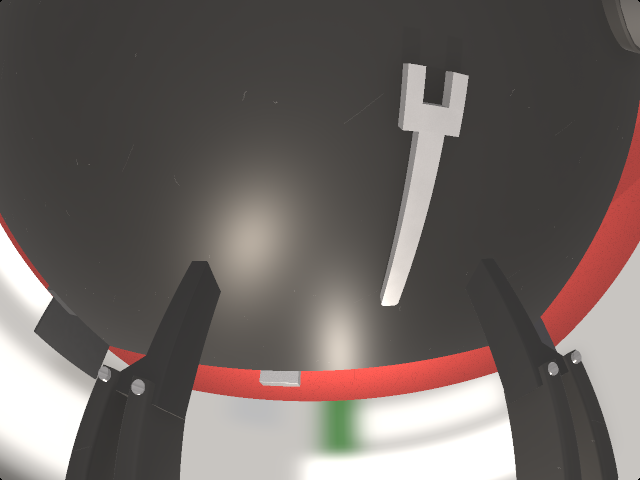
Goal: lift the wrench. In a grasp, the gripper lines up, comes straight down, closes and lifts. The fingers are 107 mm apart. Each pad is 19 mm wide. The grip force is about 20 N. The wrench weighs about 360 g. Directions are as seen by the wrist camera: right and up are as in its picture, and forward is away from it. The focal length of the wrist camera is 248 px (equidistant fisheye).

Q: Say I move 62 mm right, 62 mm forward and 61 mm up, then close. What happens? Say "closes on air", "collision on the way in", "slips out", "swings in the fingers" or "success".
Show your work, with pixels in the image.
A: Open fingertips: [350, 168] and [488, 178]
Their height above the table: 7 mm
Way in: clear.
The fingers overlap it by 4 mm from their tips.
Width at the pads: 17 mm
Once gripped, the pads press on it head-on.
Weight: about 360 g
Center of mass: [414, 204], 28 mm horizontally from the middle of where it's gripped
The pads can hold that.
Answer: success

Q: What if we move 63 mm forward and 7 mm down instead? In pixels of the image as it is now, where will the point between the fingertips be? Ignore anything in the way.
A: [338, 275]

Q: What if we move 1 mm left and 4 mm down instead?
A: [347, 290]
